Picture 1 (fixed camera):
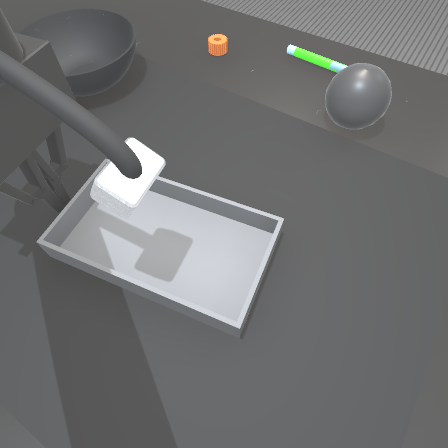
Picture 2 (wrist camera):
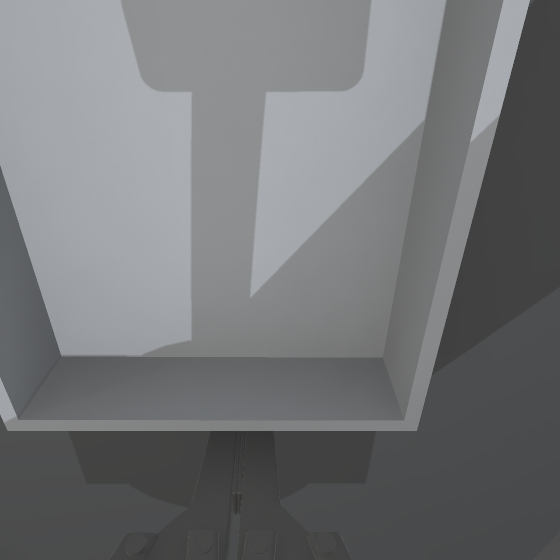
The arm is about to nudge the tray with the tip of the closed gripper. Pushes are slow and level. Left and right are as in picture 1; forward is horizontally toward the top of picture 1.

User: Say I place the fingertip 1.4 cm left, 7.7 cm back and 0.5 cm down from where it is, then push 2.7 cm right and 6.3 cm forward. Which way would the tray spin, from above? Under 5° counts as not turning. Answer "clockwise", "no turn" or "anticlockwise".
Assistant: clockwise
